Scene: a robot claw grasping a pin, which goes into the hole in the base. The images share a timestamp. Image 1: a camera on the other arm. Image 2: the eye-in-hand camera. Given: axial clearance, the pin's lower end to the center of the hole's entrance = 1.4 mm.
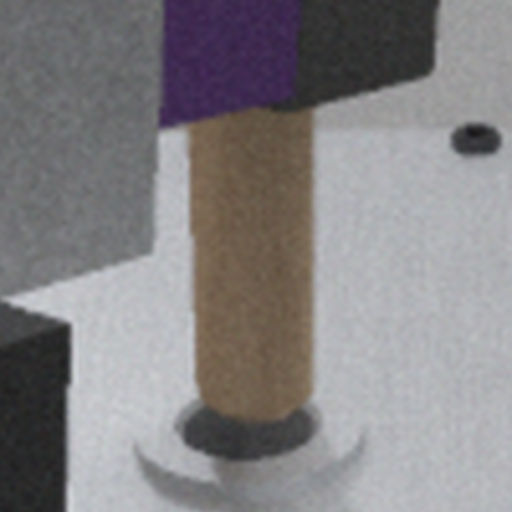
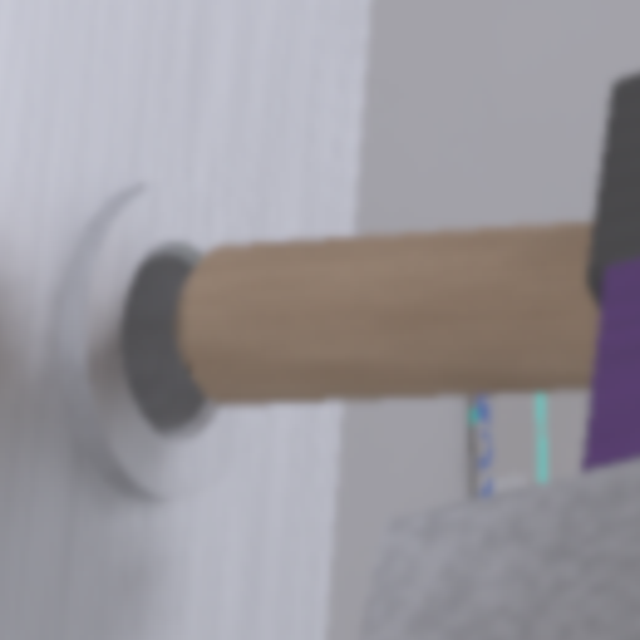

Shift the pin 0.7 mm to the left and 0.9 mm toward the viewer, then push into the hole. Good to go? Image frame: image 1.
Yes. It's already straight, so go ahead.
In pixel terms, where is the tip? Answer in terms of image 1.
(256, 402)
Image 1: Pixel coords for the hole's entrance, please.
(248, 421)
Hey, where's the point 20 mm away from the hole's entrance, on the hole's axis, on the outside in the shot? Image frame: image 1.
(237, 209)
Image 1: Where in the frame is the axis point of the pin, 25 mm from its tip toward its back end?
(250, 134)
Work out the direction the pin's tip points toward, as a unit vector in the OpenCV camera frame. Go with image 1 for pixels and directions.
[0.00, 0.84, 0.54]
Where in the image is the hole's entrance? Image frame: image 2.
(178, 340)
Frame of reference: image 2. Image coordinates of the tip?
(204, 326)
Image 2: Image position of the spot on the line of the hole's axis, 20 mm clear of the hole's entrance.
(464, 316)
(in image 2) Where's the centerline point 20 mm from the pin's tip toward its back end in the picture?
(494, 310)
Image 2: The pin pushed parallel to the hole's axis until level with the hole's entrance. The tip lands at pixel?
(185, 327)
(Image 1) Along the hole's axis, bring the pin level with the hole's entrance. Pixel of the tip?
(256, 416)
